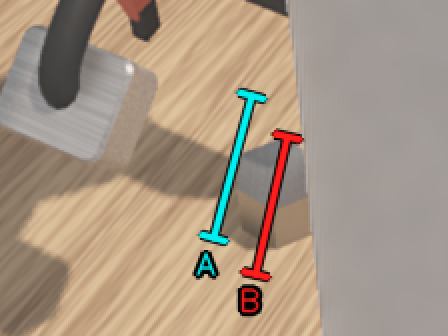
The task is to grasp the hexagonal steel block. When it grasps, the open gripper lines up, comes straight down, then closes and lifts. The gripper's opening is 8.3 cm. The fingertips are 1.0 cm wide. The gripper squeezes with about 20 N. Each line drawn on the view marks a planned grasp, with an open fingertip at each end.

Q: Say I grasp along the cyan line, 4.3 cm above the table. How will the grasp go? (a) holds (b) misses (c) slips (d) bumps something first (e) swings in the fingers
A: b
